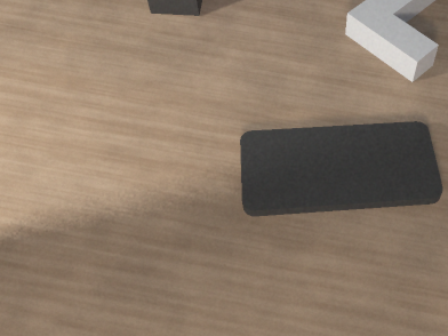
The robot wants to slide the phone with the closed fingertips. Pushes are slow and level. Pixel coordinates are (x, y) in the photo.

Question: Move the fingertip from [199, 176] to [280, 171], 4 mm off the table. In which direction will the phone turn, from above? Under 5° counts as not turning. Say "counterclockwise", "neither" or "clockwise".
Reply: neither
